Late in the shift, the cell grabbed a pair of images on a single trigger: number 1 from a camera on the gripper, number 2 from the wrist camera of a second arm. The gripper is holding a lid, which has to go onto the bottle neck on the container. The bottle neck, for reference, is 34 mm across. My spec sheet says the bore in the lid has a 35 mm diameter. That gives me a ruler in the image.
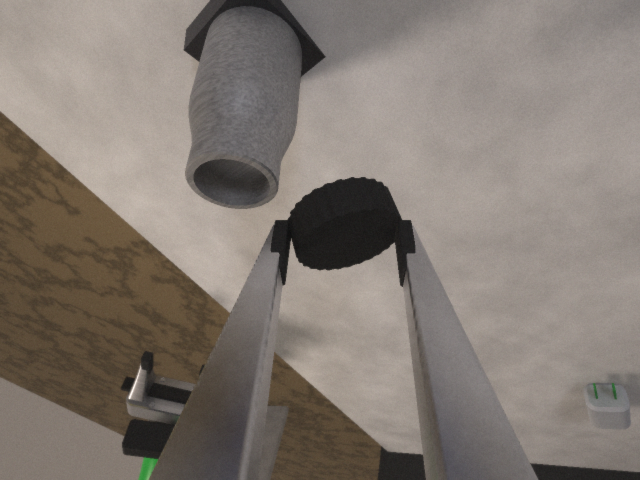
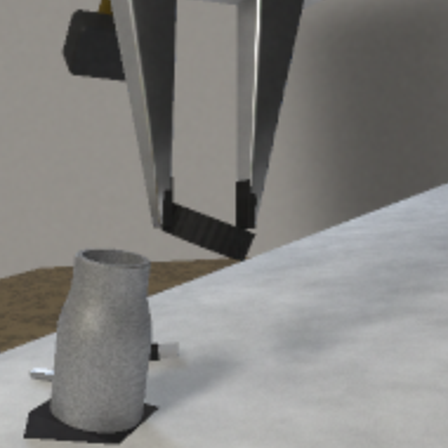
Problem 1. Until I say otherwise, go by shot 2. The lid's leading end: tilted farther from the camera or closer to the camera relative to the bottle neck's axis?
closer

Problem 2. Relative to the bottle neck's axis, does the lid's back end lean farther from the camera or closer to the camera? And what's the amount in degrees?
farther, 8 degrees

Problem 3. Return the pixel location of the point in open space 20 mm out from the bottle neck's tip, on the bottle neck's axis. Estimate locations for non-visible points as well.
x=117, y=212

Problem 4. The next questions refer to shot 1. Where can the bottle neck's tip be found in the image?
x=232, y=184

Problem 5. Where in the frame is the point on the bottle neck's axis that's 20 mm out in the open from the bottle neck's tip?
x=224, y=230

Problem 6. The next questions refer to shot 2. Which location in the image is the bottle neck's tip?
x=112, y=257

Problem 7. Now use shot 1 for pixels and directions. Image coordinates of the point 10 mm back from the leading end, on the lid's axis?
x=347, y=234

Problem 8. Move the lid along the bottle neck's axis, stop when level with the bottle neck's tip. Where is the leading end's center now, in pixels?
x=339, y=196

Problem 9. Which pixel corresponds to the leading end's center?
x=339, y=212

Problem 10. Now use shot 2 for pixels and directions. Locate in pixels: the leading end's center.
x=201, y=245

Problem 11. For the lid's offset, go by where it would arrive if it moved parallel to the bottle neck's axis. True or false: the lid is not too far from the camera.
False

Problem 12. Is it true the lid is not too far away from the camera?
No

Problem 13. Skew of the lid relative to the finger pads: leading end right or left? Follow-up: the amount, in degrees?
left, 17 degrees

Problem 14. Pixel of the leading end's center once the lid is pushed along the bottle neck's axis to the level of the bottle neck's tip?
x=199, y=261

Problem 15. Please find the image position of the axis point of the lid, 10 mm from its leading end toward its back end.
x=210, y=224

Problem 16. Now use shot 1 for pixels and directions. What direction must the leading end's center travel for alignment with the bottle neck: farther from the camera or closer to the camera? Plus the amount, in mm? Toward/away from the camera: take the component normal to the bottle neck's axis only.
closer, 0.7 mm
